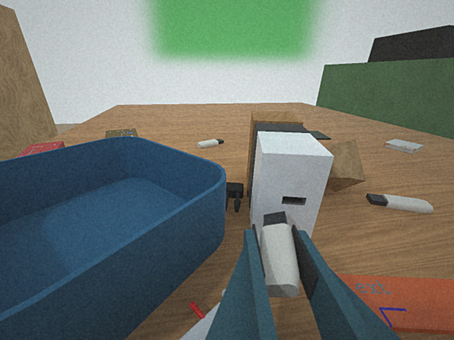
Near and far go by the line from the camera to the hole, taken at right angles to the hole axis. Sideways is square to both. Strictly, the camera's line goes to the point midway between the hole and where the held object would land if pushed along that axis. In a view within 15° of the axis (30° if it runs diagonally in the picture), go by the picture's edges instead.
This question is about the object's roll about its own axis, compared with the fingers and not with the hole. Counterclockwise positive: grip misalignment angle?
+22°
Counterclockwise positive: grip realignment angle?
-22°
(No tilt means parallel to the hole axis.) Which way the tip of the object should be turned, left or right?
It should be turned to the left.
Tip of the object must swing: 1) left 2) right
1
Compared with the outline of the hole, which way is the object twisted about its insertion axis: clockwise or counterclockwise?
It's twisted counterclockwise.
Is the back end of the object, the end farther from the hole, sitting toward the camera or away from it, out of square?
Toward the camera
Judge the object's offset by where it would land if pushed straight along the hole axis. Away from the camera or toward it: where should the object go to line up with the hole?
Toward it
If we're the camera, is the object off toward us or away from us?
away from us
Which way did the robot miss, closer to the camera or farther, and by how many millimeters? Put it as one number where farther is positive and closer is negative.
+5.3 mm
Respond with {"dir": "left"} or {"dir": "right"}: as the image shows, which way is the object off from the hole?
{"dir": "left"}
